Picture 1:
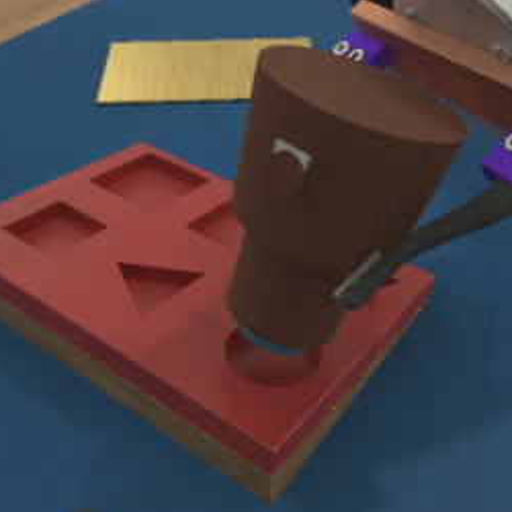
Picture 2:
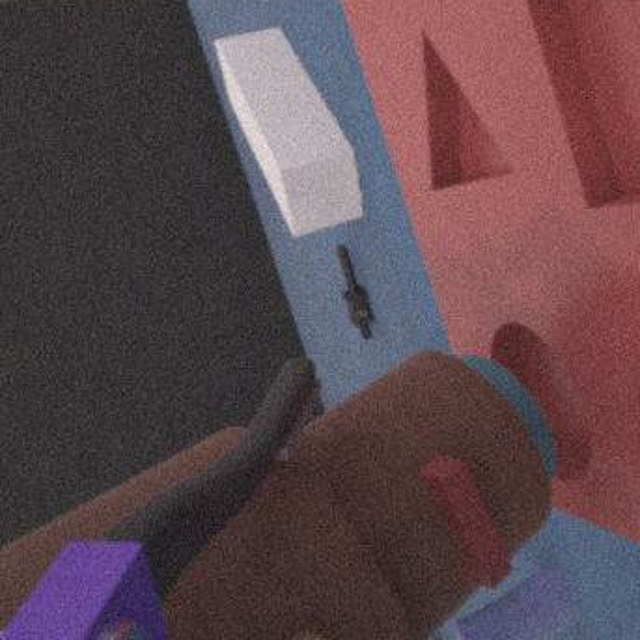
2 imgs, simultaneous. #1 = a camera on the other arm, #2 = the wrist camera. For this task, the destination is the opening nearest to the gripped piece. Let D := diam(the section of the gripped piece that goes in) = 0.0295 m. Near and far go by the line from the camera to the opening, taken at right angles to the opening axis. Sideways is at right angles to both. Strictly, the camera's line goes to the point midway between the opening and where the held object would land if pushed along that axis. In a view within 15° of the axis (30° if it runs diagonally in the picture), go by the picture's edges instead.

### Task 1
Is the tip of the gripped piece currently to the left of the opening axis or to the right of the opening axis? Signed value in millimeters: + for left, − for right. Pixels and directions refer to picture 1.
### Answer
-0.3
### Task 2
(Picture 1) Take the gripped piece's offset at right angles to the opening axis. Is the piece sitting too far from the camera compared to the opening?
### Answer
Yes
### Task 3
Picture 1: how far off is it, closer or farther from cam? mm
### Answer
farther, 2.3 mm
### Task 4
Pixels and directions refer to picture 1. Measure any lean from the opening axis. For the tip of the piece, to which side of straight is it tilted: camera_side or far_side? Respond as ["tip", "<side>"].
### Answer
["tip", "camera_side"]
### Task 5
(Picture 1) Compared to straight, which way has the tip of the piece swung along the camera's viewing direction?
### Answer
Toward the camera
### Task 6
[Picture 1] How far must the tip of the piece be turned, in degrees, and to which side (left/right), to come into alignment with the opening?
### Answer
11 degrees, right
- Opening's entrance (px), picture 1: (273, 350)
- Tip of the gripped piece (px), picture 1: (277, 325)
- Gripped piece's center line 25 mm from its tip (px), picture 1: (300, 263)
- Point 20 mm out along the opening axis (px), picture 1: (278, 305)
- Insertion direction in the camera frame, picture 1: [-0.10, 0.74, 0.67]
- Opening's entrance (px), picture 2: (537, 402)
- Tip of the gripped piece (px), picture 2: (499, 421)
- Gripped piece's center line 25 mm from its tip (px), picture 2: (392, 507)
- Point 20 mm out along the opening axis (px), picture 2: (447, 450)
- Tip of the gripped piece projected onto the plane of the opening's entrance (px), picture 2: (541, 399)
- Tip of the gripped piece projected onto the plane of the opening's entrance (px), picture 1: (274, 346)
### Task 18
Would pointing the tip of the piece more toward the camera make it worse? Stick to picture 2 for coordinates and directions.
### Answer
No
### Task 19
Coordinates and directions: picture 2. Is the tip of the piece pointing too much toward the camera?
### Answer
No
